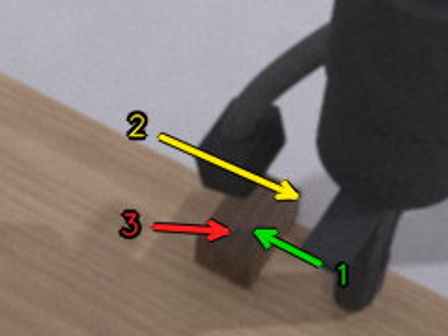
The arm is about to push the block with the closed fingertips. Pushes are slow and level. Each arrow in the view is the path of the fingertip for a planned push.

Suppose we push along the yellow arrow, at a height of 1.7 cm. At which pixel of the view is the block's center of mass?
(248, 226)

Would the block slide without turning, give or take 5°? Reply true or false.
false
